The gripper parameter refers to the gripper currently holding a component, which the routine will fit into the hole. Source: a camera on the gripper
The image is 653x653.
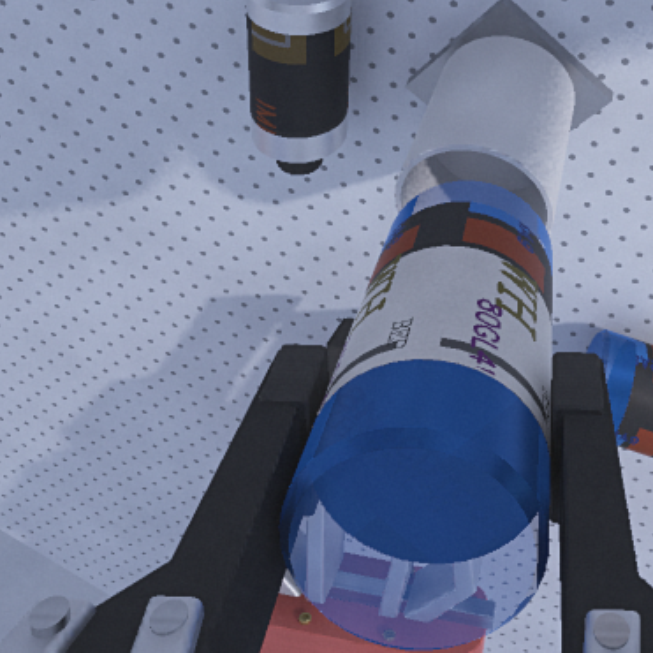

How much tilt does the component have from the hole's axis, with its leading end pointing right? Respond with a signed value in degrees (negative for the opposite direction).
-2
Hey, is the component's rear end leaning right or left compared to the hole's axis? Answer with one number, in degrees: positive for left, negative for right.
-2
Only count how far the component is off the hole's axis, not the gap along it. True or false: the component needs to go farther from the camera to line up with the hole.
True
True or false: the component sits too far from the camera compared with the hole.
False
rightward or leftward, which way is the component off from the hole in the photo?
rightward
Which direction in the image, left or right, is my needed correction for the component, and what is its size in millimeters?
Left, 2.5 mm
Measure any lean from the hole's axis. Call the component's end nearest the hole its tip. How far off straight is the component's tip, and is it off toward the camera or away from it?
18°, away from the camera
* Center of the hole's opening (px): (473, 208)
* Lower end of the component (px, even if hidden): (469, 253)
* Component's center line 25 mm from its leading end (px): (458, 310)
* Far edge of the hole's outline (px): (459, 258)
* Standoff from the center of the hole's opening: 36.3 mm
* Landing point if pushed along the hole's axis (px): (495, 160)
